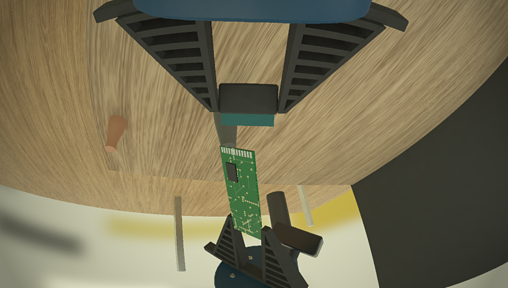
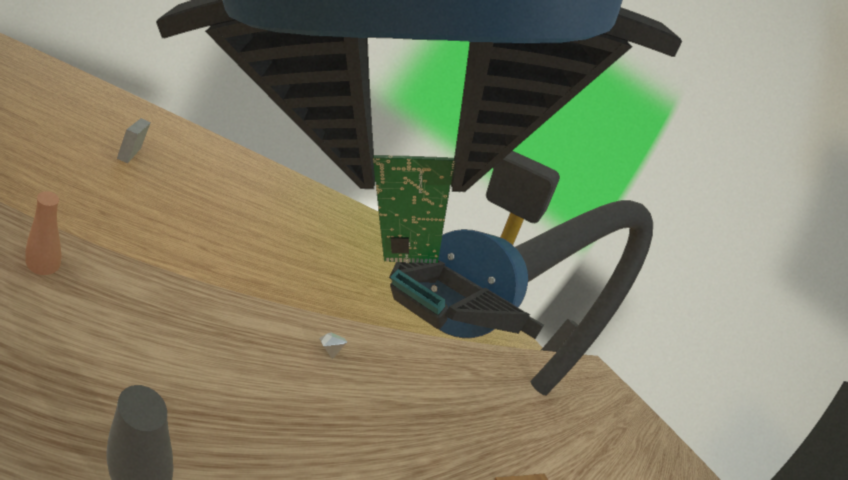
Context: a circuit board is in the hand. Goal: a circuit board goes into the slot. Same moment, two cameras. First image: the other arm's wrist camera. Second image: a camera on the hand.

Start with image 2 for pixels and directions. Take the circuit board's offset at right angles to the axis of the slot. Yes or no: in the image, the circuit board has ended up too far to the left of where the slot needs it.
Yes
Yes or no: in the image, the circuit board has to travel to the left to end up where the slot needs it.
No
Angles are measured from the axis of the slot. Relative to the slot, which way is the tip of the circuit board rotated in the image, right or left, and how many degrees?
Left, 5 degrees
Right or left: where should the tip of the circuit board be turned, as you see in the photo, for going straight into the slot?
right
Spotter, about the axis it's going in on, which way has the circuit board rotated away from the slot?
Counterclockwise
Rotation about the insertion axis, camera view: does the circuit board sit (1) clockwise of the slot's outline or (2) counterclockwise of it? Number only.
2
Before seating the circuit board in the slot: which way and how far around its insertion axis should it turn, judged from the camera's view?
clockwise 37°
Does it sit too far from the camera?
Yes.
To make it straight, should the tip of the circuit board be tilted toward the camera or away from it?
The tip should be tilted 5° toward the camera.
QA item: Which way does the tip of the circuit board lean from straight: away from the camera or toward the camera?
The tip leans 5° away from the camera.
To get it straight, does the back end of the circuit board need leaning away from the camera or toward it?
Away from the camera
